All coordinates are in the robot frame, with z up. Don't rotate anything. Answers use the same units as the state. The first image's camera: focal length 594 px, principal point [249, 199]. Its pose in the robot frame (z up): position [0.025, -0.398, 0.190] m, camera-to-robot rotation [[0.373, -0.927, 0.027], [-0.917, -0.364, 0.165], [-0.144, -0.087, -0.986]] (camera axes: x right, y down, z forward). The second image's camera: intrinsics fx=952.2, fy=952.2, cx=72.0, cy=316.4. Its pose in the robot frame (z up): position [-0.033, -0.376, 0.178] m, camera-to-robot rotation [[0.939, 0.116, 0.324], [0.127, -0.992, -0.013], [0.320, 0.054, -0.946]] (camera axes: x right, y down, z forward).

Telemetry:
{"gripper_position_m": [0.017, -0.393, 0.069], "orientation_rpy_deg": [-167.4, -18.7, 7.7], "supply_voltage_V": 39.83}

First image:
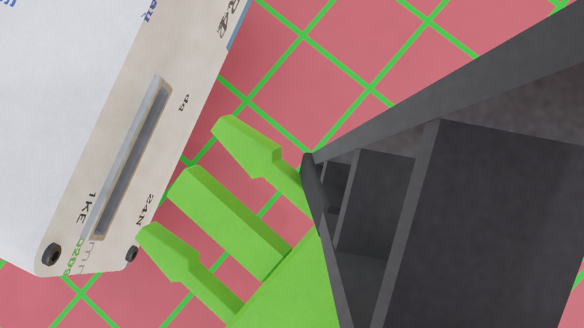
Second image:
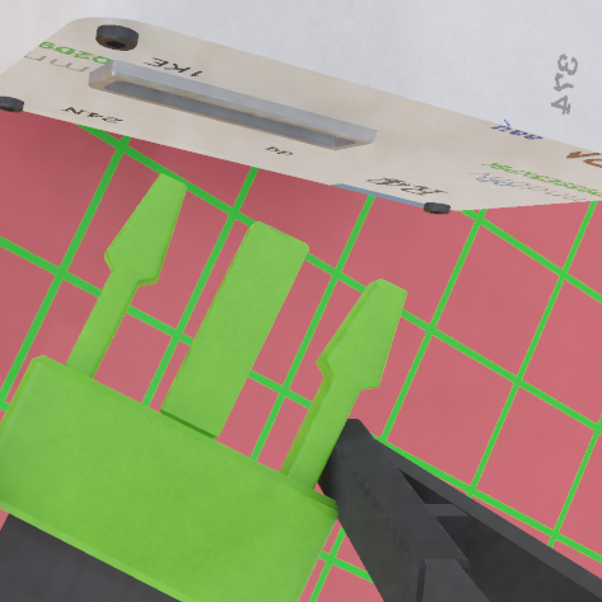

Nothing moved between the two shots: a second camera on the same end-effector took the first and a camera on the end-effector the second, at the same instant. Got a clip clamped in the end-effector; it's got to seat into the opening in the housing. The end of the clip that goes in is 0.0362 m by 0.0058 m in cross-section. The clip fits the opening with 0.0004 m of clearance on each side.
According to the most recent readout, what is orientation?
[-167.4, -18.7, 7.7]
